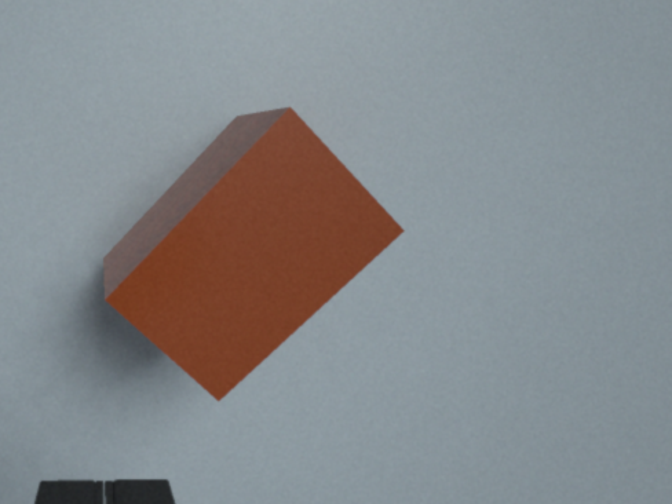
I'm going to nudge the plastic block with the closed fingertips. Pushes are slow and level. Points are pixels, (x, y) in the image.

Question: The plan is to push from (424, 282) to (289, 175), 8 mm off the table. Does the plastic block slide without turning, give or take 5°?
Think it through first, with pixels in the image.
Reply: In the image, it goes mostly left.
The center of mass is at (228, 246). Projected to the push's height, it's at (216, 236).
The push's line passes above the center of mass.
Pushing left, above the center of mass, turns it counterclockwise.
Answer: No
